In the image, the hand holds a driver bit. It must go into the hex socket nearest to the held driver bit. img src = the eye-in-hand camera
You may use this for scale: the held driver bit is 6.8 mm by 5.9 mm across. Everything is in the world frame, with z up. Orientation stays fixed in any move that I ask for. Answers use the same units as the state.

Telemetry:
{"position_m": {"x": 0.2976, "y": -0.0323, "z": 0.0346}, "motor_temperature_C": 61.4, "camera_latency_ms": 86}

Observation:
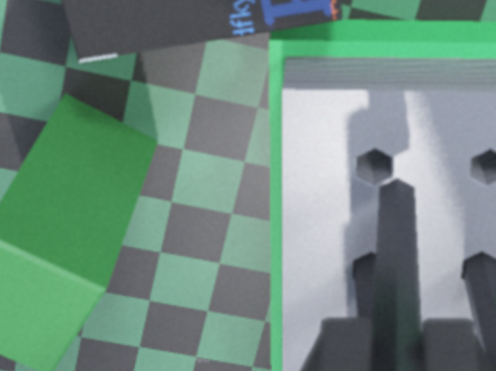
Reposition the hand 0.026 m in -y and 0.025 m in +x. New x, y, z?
{"x": 0.3226, "y": -0.0583, "z": 0.0346}
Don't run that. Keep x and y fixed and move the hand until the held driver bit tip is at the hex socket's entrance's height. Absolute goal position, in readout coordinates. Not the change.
{"x": 0.2976, "y": -0.0323, "z": 0.0257}
